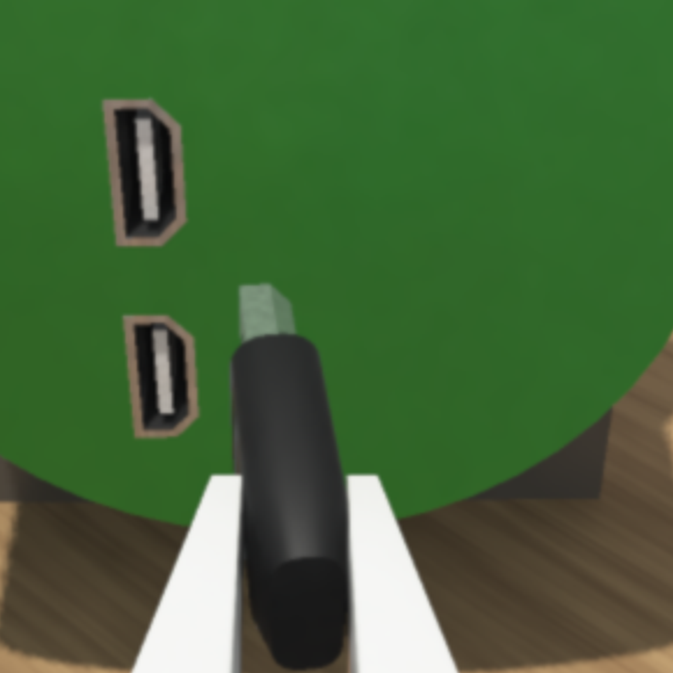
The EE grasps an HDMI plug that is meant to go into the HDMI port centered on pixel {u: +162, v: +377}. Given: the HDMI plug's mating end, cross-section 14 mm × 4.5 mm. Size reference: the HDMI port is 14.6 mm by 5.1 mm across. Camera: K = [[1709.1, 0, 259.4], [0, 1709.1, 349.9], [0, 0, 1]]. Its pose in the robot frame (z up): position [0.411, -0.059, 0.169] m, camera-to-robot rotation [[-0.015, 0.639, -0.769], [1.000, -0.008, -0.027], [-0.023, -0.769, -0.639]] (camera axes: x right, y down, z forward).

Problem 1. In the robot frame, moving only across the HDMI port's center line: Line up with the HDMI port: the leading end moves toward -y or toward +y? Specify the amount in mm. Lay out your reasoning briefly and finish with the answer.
Move to the right ≈ -9.7 mm, along [0.00, 1.00, -0.09]
Move further from the camera ≈ 16.5 mm, along [0.00, -0.09, -1.00]
y: -9.7 × 1.0 + 16.5 × -0.09 = -11.2 mm
So: 11.2 mm -y
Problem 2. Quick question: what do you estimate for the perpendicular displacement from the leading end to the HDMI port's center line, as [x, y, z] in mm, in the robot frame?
[0.0, -11.1, -15.6]
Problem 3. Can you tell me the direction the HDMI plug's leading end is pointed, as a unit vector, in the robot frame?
[-0.99, -0.11, -0.05]
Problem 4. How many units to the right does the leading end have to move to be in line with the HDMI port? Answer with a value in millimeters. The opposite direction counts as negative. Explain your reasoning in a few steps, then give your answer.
Leading end at (265, 346), HDMI port at (162, 377)
Gap along the axis ≈ 14.0 mm
Pushed straight in, it lands at (267, 254)
Its miss has a component of 97.4 px to the right
Scale that way ≈ 10.0 px/mm
Offset = 97.4 / 10.0 = 9.7 mm
So: -9.7
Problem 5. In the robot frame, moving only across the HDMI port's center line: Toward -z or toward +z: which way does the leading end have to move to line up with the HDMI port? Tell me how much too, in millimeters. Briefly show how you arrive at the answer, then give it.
Move to the right ≈ -9.7 mm, along [0.00, 1.00, -0.09]
Move further from the camera ≈ 16.5 mm, along [0.00, -0.09, -1.00]
z: -9.7 × -0.09 + 16.5 × -1.0 = -15.6 mm
So: 15.6 mm -z
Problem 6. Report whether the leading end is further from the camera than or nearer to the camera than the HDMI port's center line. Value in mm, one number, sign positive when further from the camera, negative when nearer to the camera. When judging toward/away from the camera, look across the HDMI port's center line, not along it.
-16.5
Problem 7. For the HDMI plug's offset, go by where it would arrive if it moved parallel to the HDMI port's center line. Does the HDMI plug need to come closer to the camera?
No.
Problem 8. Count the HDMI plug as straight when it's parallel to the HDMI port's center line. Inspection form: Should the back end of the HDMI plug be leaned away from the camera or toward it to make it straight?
The back end should be leaned 3° away from the camera.
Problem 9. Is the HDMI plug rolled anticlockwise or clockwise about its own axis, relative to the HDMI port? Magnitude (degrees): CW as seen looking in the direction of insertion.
1 degree clockwise
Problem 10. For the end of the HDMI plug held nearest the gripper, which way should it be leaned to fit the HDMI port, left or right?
left
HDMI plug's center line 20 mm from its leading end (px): (288, 492)
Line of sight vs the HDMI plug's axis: 37 degrees
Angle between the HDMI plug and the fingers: 6 degrees
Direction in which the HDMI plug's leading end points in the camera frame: [-0.09, -0.60, 0.80]
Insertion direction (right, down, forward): [0.02, -0.64, 0.77]
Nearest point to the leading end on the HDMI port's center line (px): (154, 471)
